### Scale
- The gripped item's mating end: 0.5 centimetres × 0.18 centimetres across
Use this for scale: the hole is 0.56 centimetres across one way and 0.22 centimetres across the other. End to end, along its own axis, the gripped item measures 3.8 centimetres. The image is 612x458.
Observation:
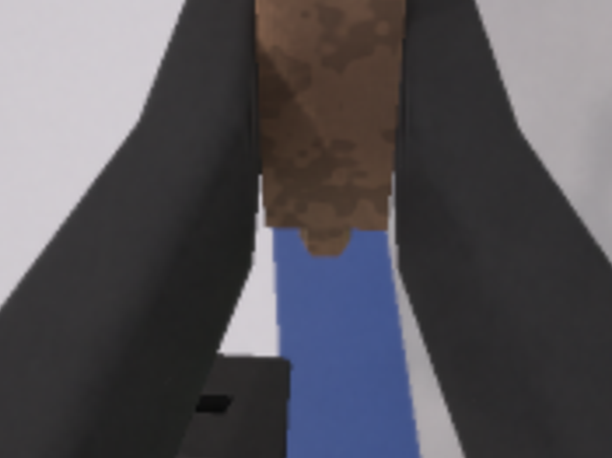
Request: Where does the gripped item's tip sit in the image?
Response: x=325, y=252

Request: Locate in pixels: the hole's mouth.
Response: x=206, y=403

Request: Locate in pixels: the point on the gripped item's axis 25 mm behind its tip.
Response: x=329, y=36

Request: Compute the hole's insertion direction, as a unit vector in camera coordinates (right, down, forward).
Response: [-0.05, 0.70, 0.71]

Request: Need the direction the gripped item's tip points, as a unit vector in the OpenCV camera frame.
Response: [0.00, 0.72, 0.69]

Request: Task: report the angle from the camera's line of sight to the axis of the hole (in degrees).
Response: 34.1°

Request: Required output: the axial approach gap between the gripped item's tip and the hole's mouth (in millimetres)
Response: 15.7 mm

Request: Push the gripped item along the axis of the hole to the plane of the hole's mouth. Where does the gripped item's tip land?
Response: x=316, y=350

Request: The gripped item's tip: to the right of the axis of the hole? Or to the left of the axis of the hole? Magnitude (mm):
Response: Right, 11.3 mm

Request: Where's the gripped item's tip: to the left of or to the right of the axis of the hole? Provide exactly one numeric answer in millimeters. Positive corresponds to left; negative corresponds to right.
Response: -11.3

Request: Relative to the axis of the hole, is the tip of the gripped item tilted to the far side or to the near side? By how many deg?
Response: Near side, 1.8°

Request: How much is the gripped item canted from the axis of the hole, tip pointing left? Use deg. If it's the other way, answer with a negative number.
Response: -2.7

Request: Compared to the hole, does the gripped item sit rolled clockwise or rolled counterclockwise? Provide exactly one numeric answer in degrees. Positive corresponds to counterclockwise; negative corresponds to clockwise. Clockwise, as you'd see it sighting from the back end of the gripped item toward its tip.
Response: +0.5

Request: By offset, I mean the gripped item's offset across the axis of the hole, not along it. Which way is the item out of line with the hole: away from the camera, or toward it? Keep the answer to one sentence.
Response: It is out of line away from the camera.

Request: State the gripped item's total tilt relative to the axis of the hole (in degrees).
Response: 3.2°
